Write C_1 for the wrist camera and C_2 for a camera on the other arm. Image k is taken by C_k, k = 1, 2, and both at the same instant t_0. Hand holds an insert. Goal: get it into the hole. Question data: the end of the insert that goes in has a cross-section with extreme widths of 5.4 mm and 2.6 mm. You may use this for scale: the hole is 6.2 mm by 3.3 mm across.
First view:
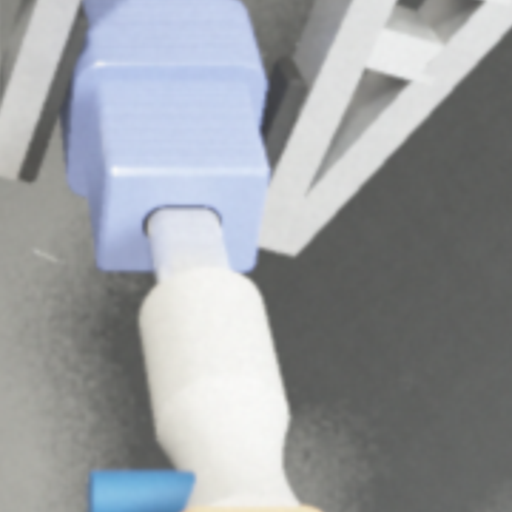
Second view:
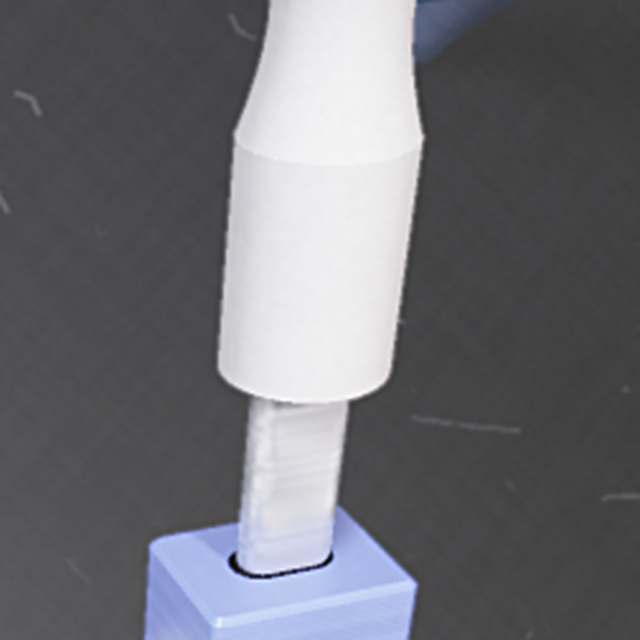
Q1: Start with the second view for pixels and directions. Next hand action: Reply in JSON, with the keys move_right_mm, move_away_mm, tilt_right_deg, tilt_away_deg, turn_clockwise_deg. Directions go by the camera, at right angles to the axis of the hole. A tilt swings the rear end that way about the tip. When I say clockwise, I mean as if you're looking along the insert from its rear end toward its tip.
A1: {"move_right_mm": -0.1, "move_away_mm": 0.2, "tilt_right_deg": 0, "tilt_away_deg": 0, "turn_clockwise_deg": 0}
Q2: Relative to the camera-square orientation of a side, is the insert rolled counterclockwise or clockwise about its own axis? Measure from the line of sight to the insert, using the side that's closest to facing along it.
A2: counterclockwise
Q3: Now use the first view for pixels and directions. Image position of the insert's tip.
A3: [182, 222]
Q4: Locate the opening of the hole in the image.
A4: [181, 223]
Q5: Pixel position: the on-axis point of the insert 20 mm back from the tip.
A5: [214, 387]
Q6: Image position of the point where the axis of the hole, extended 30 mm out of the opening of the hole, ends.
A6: [232, 484]
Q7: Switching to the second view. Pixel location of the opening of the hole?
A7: [280, 558]
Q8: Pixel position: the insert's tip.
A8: [282, 558]
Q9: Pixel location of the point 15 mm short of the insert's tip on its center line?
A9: [309, 309]
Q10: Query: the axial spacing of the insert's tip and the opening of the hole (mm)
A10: 0.2
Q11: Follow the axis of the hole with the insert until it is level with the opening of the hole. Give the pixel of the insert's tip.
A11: [282, 560]
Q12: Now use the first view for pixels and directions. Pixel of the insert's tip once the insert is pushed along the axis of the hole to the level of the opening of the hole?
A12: [182, 221]
